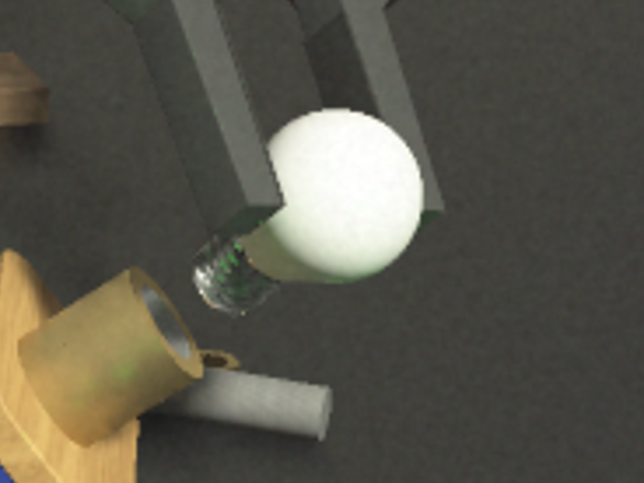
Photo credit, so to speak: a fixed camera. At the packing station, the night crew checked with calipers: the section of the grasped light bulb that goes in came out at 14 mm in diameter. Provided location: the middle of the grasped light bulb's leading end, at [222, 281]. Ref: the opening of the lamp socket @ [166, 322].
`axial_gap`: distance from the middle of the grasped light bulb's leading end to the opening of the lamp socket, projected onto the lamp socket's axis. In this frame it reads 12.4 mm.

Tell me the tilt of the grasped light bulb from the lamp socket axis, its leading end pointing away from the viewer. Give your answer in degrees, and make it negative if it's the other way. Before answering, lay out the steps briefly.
If it were straight, the grasped light bulb would be seen about 77° from end-on
It's seen about 48° from end-on
Its rear end leans 77 - 48 = 29° toward the viewer, so its leading end points away from the viewer
Final answer: 29

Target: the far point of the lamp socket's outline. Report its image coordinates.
[174, 316]

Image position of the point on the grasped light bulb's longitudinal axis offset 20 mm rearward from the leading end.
[294, 227]

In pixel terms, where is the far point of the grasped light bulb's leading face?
[243, 266]

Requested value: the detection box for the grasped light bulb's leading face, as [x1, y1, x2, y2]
[190, 246, 253, 316]

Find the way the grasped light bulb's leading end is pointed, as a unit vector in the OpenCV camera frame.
[-0.55, 0.44, 0.71]

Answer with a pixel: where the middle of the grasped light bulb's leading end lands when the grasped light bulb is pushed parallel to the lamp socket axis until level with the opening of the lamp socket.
[162, 319]

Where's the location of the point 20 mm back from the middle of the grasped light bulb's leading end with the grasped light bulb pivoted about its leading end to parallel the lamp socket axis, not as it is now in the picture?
[320, 220]
